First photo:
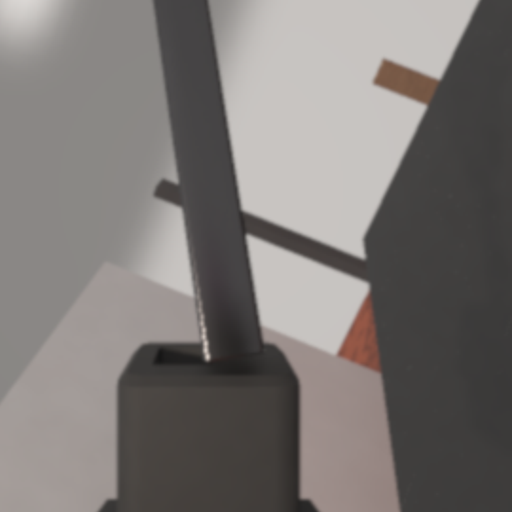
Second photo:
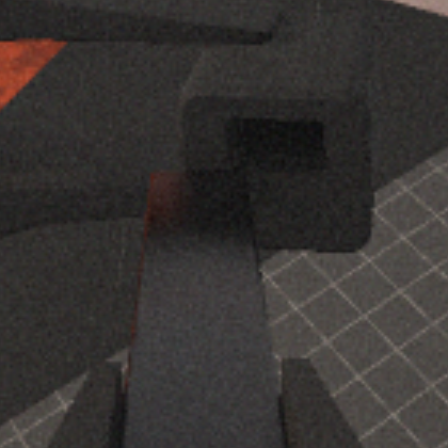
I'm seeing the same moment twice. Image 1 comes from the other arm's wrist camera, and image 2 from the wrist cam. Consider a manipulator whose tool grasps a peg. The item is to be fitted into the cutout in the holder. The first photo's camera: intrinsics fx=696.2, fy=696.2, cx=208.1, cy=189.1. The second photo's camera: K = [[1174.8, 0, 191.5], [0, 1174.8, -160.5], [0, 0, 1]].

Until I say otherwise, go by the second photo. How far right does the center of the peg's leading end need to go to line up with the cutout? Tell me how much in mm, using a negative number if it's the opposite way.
9.2
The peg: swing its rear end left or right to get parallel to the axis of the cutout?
left
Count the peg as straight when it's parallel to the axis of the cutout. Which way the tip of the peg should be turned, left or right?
It should be turned to the right.
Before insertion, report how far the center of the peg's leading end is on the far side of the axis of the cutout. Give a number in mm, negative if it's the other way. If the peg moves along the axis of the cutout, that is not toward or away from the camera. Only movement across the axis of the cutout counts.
12.3
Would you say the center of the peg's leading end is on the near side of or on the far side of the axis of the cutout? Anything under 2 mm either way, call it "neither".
far side
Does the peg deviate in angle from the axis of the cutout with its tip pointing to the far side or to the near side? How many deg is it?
12° to the far side
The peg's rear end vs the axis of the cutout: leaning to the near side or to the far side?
near side
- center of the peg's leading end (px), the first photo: (233, 357)
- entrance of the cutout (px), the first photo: (183, 355)
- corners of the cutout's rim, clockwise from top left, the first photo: (158, 347), (211, 347), (211, 365), (151, 365)
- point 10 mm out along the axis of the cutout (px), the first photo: (183, 298)
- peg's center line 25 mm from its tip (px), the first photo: (210, 203)
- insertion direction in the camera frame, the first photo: [0.00, 1.00, -0.05]
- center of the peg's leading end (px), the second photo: (198, 197)
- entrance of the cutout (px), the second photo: (275, 147)
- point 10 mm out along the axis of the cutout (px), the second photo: (268, 173)
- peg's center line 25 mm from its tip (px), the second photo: (199, 250)
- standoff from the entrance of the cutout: 2.1 mm
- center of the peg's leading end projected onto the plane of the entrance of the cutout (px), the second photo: (200, 191)
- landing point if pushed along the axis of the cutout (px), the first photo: (233, 371)
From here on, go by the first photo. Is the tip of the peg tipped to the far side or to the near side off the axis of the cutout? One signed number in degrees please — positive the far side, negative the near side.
-11
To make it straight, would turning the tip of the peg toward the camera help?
No
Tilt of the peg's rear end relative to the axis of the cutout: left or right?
left
